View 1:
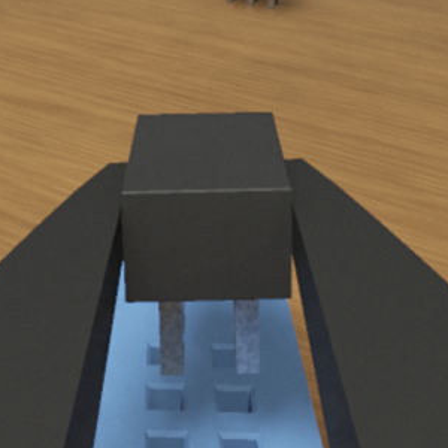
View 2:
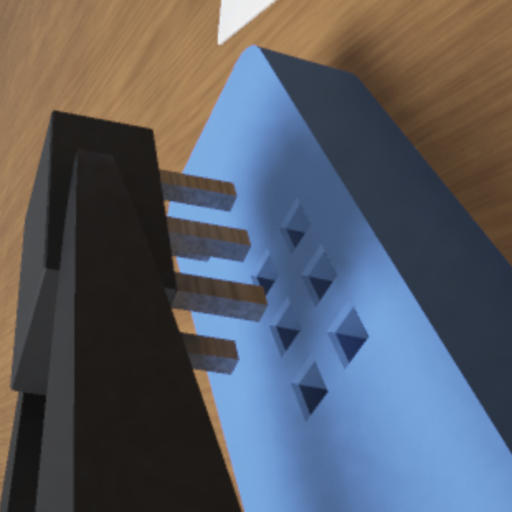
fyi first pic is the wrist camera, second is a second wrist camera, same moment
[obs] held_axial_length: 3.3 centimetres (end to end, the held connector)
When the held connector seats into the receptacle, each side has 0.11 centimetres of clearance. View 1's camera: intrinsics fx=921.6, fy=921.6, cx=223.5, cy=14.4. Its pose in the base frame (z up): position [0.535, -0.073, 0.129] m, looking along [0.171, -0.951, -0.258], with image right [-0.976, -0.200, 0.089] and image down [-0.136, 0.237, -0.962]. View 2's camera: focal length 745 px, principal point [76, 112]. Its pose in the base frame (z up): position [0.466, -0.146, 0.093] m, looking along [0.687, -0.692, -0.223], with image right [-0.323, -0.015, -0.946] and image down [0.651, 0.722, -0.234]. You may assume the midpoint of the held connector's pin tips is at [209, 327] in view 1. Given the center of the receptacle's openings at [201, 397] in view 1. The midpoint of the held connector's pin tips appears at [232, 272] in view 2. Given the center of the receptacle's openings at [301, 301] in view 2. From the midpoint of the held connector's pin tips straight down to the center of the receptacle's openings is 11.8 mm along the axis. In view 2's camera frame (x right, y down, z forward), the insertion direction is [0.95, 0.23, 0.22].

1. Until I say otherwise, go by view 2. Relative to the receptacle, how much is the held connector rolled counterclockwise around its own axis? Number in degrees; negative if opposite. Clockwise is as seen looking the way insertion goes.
-3
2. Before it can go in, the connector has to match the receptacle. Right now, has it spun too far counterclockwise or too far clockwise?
clockwise
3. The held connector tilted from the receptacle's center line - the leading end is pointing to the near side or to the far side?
near side
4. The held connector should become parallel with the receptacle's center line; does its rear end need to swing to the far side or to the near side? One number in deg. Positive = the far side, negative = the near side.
-6
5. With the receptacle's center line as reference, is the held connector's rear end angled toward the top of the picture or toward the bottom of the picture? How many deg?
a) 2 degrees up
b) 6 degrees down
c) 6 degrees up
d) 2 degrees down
d
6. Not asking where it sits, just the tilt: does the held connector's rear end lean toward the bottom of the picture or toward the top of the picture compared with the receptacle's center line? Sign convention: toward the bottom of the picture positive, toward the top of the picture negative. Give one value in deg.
2
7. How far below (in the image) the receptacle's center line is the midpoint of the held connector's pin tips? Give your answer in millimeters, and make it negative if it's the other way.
-2
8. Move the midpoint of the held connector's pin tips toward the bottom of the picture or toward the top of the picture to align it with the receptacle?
down
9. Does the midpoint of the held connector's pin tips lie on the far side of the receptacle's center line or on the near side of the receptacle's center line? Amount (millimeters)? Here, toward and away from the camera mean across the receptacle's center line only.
2 mm to the far side
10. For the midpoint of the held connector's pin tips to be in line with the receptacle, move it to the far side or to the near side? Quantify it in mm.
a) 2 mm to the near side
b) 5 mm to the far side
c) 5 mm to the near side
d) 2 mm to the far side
a
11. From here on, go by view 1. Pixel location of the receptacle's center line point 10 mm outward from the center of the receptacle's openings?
[205, 347]
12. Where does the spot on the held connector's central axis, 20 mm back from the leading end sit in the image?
[207, 219]
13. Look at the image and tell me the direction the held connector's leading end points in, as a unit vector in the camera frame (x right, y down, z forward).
[0.01, 0.98, 0.20]
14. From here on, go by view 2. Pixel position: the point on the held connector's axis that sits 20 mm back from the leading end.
[112, 252]
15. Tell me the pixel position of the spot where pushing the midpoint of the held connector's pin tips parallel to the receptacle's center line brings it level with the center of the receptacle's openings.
[296, 286]
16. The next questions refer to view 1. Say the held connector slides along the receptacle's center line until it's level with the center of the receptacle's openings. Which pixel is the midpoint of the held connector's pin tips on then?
[203, 386]
